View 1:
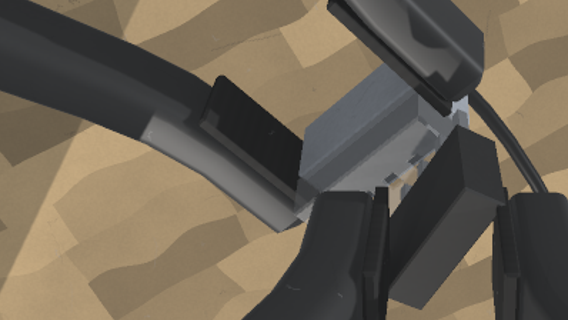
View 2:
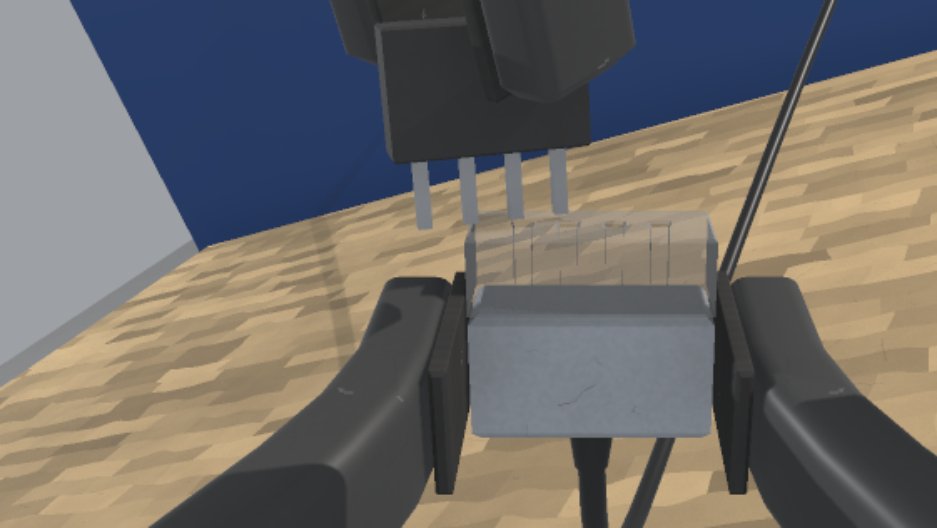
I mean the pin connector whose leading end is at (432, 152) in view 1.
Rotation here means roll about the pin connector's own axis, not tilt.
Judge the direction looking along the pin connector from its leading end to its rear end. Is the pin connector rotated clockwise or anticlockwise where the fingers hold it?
Anticlockwise
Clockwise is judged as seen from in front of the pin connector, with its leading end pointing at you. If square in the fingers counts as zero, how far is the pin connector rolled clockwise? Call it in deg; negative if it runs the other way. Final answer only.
-31
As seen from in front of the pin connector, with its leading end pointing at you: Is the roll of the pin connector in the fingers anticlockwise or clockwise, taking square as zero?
Anticlockwise
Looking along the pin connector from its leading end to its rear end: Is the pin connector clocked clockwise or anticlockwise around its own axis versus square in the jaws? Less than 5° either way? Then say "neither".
Anticlockwise
